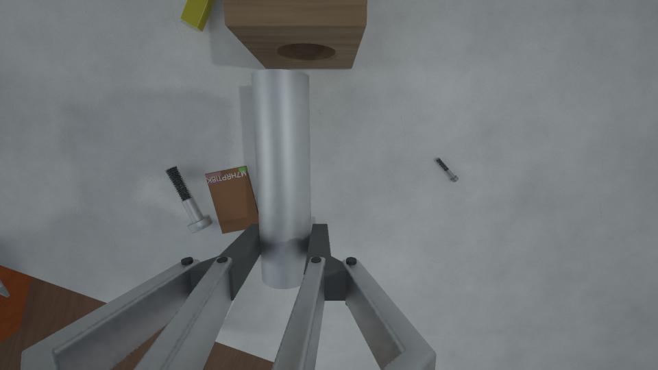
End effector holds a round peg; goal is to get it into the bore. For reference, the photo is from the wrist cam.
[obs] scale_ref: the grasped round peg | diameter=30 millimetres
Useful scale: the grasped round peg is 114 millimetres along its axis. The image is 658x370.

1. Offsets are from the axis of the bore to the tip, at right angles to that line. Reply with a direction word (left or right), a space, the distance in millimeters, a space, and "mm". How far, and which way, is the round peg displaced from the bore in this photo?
left 13.7 mm
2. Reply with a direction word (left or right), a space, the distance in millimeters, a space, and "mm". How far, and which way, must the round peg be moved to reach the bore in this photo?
right 13.7 mm
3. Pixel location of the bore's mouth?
(306, 54)
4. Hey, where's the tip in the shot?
(280, 76)
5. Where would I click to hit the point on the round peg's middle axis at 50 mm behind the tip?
(283, 170)
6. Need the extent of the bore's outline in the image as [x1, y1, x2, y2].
[276, 44, 335, 62]
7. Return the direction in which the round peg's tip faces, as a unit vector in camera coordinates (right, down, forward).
[0.00, -0.98, -0.19]
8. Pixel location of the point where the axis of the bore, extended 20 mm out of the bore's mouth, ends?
(307, 94)
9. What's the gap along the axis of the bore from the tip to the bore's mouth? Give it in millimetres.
11.0 mm
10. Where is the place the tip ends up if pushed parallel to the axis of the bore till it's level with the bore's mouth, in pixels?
(279, 53)
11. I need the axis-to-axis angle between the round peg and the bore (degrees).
0 deg
